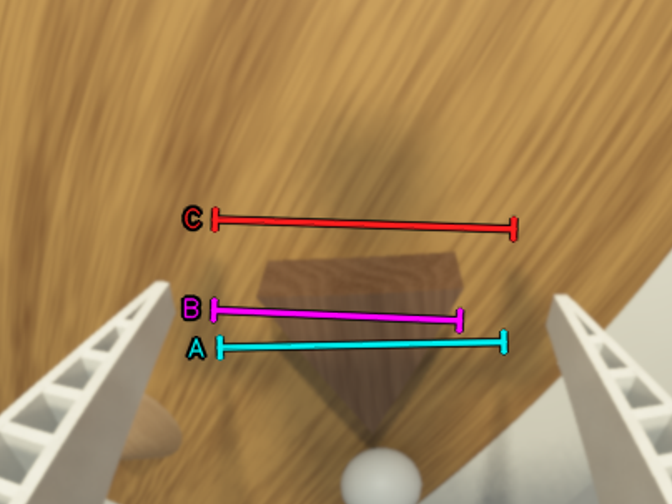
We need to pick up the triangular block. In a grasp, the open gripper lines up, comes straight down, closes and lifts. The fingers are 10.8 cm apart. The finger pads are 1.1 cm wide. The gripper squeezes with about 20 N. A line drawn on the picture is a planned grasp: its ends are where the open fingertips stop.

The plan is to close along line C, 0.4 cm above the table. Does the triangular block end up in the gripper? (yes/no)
no
